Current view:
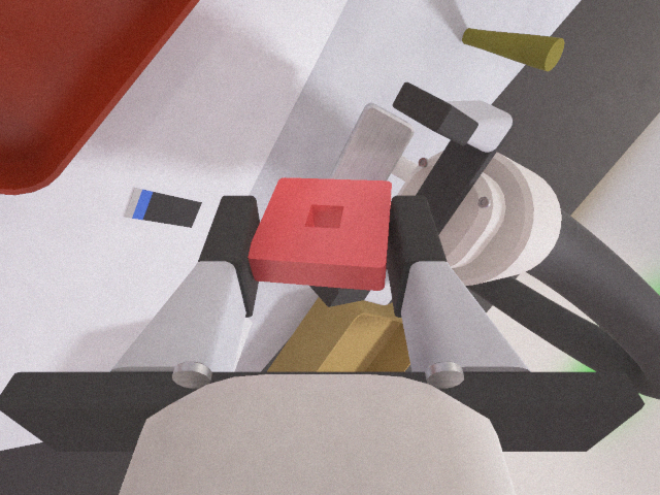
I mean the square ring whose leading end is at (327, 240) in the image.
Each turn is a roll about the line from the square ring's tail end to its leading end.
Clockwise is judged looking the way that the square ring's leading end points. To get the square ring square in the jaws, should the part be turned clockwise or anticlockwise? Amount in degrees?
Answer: Anticlockwise, 9°
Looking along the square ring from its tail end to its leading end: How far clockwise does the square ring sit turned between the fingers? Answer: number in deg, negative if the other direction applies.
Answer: 9
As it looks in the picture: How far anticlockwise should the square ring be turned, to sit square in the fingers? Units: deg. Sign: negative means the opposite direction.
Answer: 9
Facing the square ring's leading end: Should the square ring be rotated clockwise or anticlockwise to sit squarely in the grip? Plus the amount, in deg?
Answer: Clockwise, 9°
